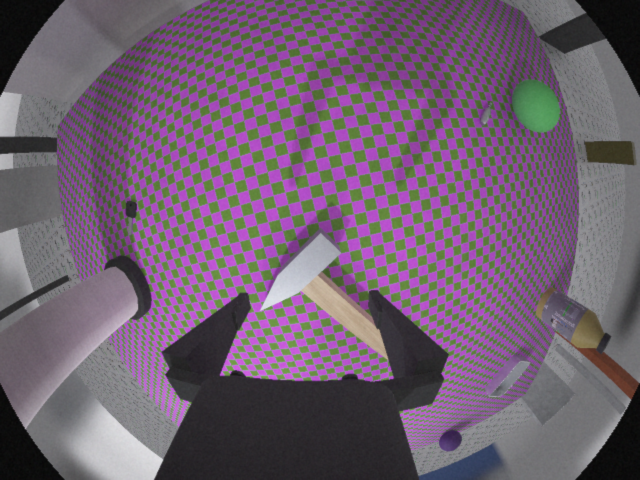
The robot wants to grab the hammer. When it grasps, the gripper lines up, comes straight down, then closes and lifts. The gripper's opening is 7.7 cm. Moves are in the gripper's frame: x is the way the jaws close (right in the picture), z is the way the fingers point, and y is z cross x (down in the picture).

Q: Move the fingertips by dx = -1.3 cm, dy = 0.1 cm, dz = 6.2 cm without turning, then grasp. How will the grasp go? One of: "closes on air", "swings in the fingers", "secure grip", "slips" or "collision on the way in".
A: secure grip
